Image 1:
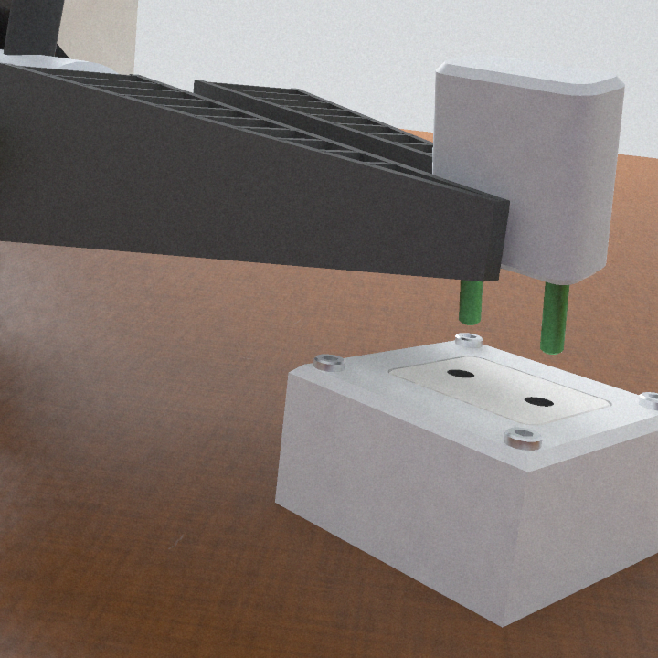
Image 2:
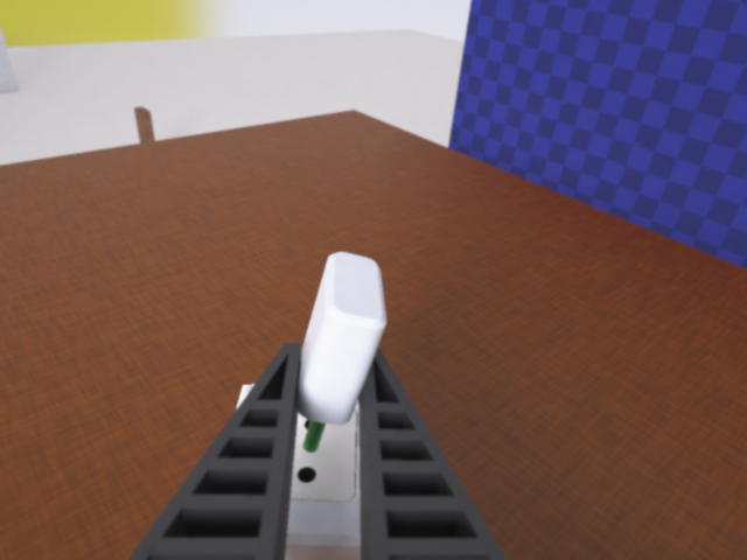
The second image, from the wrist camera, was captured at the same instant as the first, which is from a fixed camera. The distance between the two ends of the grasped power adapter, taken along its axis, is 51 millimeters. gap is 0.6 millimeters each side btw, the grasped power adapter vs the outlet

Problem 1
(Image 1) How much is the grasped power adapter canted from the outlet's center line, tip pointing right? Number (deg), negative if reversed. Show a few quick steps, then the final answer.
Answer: Tip at (509, 335)
50 mm back along its center line: (527, 71)
If it were straight, that would be at (551, 68)
The difference has a component of 22.4 px left
At about 5.77 px/mm, that's 22.4 / 5.77 = 3.9 mm
Its rear end leans asin(3.9 / 50) = 4° that way, so its tip points right
Answer: 4

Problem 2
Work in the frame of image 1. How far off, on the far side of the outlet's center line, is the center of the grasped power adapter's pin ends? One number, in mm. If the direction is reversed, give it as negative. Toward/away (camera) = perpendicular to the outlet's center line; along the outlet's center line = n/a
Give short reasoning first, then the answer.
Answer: Image 1: tip at (509, 335), outlet at (498, 387)
Image 2: tip at (311, 422), outlet at (309, 448)
Let g be the gap along the axis, d the offset away from image 1's camera, and s the offset to the right in image 1
s ≈ 0.5 mm
In image 1 it looks 10.0 mm out along the axis: 0.96 g + 0.27 d = 10.0
In image 2 it looks 0.4 mm across the axis (right is positive): -0.87 d - 0.49 s = 0.4
Solving: g = 10.6 mm, d = -0.7 mm
Answer: -0.7

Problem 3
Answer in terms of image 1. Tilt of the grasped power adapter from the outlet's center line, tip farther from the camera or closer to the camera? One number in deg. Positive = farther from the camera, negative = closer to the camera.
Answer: 12

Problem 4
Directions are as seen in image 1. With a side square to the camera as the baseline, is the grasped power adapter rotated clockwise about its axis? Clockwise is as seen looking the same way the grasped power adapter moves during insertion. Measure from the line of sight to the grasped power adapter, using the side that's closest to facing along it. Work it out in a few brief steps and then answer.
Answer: Across its tip, its midline runs from (461, 318) to (561, 354)
Square to the camera, that would run from (448, 331) to (571, 340)
So it's rolled about 34° clockwise
Answer: yes
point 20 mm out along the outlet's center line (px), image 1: (514, 287)
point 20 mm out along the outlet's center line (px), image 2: (310, 402)
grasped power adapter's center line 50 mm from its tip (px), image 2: (356, 284)
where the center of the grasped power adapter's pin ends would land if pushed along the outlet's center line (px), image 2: (311, 446)
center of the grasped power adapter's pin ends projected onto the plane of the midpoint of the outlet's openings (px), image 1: (501, 388)

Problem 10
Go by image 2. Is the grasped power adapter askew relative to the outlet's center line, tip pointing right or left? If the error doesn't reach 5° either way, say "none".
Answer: left

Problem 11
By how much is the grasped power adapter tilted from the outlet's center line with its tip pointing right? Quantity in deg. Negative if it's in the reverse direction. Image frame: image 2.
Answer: -12

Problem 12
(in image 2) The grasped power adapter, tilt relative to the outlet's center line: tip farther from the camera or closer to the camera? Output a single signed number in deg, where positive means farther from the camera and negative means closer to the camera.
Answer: -2
